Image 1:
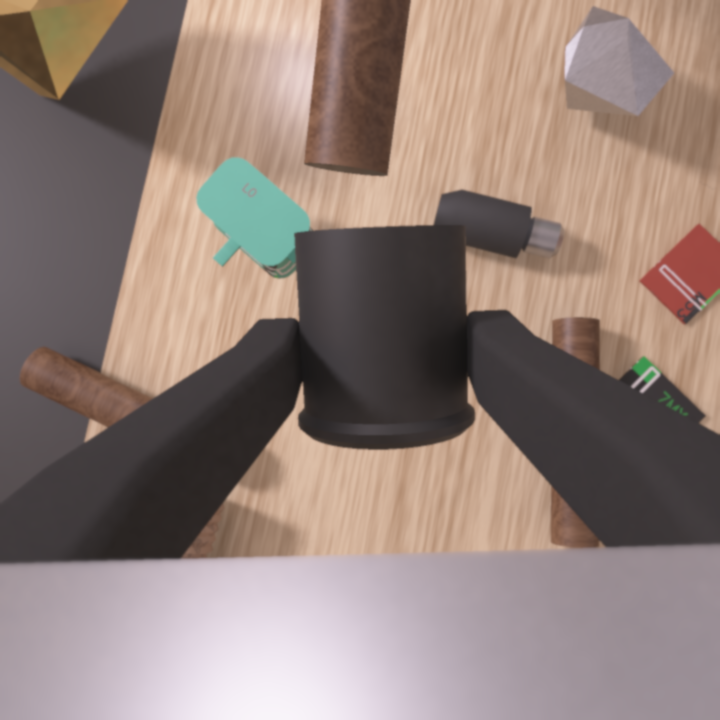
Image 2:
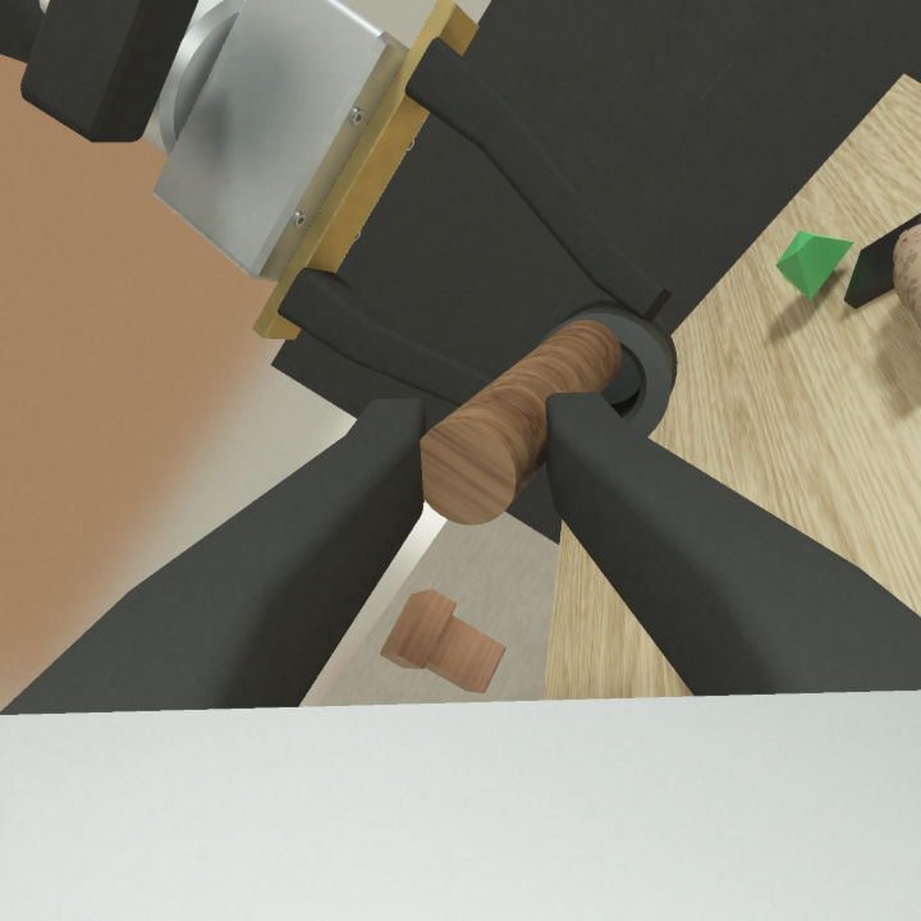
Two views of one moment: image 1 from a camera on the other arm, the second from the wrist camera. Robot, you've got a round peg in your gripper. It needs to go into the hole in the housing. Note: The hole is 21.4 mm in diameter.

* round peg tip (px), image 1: (346, 169)
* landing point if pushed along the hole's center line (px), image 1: (348, 230)
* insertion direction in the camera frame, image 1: [0.04, 0.99, 0.17]
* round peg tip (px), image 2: (585, 355)
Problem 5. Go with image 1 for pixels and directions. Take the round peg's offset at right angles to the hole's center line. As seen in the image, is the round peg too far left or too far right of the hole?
Too far left
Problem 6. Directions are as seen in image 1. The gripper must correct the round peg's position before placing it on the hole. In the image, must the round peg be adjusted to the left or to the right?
To the right
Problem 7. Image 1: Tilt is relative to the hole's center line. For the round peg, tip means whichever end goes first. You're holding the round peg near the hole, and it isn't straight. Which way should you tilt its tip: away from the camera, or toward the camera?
toward
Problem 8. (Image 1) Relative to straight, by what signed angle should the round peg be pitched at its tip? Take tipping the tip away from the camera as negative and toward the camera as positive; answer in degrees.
+2°
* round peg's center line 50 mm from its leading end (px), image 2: (524, 415)
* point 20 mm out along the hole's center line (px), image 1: (376, 132)
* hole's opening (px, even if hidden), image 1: (379, 229)
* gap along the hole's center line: 12 mm
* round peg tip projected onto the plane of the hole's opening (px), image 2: (590, 350)
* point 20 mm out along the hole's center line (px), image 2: (589, 398)
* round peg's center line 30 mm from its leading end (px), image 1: (365, 9)
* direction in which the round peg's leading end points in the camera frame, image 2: [0.35, -0.34, 0.87]
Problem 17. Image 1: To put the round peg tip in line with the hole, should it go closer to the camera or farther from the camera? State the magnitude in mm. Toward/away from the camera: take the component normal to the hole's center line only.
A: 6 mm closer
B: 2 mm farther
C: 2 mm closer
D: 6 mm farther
D
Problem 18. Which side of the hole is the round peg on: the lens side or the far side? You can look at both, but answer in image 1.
the lens side
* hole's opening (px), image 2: (597, 386)
